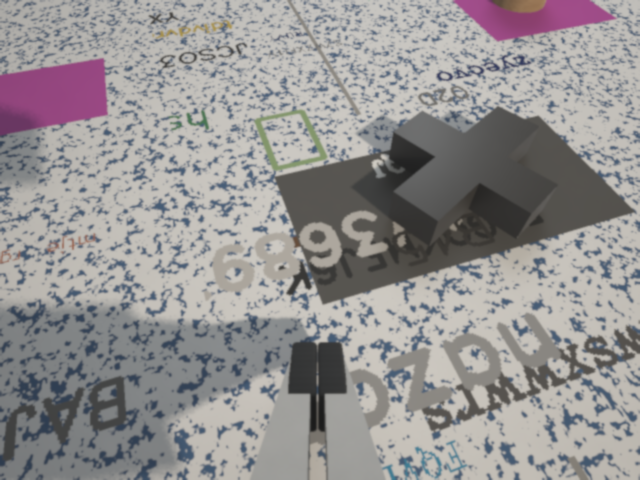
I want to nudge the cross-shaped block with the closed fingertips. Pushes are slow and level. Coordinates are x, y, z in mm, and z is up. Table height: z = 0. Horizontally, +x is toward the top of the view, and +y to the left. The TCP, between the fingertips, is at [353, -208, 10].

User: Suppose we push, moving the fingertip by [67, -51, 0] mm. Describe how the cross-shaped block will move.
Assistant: It slides along with almost no turn.
